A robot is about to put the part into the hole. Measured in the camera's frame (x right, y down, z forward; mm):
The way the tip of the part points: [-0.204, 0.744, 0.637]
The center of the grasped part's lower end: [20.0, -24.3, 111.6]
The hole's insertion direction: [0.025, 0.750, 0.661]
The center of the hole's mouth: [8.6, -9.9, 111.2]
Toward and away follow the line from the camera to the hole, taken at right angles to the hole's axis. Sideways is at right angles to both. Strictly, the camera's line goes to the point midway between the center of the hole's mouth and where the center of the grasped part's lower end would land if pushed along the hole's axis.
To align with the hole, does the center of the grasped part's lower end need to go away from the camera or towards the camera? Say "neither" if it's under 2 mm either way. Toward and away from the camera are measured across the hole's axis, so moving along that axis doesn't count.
Towards

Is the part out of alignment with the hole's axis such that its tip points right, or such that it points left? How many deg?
Left, 13°

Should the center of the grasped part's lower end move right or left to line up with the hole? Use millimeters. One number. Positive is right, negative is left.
-10.2

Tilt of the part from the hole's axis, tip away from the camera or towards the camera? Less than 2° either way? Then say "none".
Towards
